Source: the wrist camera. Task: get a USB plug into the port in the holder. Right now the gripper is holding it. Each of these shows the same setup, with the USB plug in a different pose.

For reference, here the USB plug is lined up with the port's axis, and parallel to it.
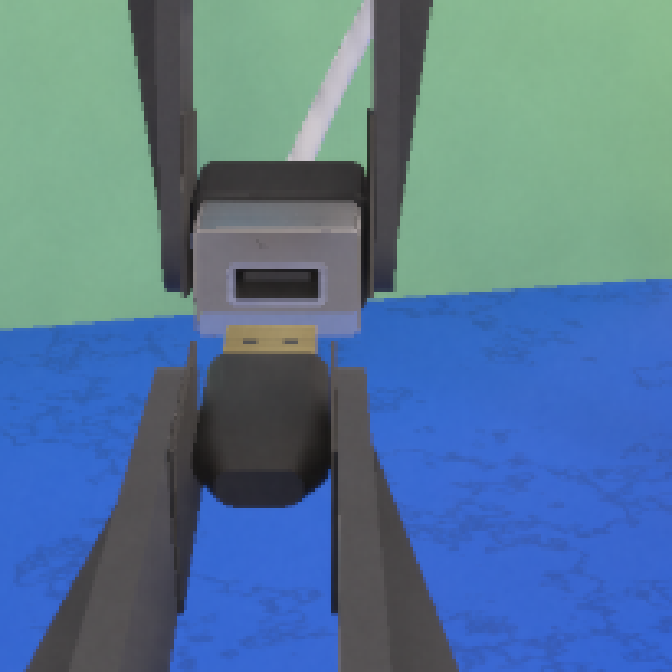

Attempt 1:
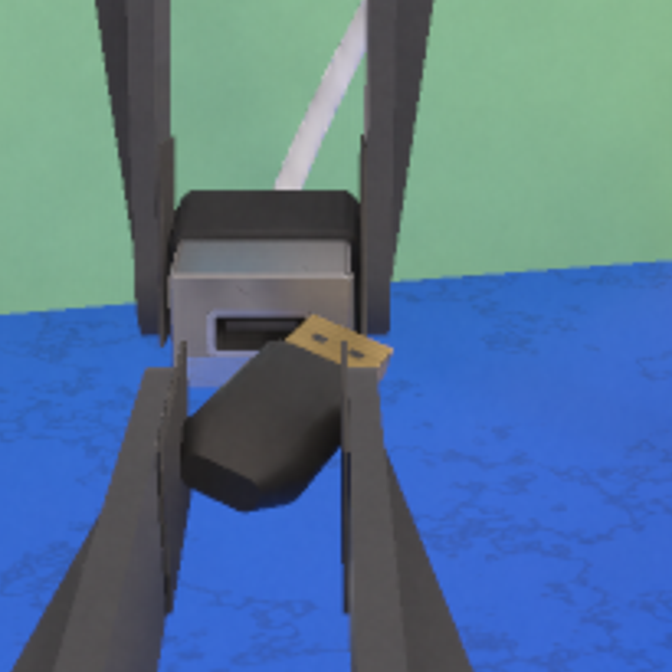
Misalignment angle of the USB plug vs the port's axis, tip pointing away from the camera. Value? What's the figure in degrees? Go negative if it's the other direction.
+1
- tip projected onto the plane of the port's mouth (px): [348, 333]

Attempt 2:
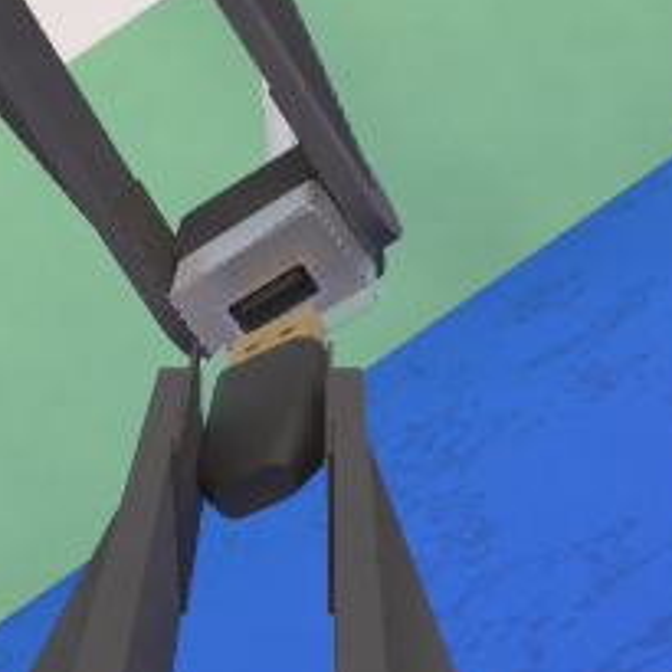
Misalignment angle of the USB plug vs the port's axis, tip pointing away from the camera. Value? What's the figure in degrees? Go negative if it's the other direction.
-2
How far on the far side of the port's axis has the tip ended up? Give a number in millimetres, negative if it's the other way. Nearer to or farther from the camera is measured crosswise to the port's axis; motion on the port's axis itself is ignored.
+2.0
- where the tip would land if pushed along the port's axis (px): [282, 313]
